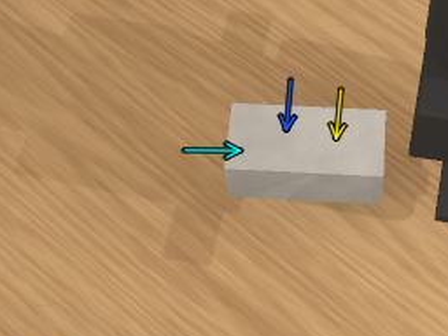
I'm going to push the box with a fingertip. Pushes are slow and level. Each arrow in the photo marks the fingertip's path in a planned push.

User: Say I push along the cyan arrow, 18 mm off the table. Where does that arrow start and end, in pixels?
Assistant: From (184, 150) to (240, 150)

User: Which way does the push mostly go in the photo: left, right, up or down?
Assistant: right

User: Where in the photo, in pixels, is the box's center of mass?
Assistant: (306, 154)

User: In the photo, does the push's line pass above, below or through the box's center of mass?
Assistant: Through it

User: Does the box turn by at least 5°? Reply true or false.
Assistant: false
